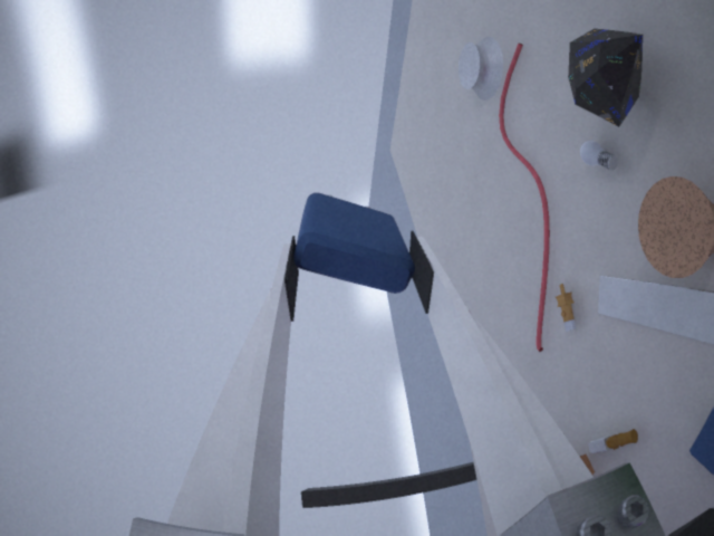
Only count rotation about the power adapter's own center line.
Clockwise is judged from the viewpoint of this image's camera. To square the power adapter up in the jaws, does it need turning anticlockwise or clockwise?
Anticlockwise
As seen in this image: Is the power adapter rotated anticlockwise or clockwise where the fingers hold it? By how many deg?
Clockwise, 20°
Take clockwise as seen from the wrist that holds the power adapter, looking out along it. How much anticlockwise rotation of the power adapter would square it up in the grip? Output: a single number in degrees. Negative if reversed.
20
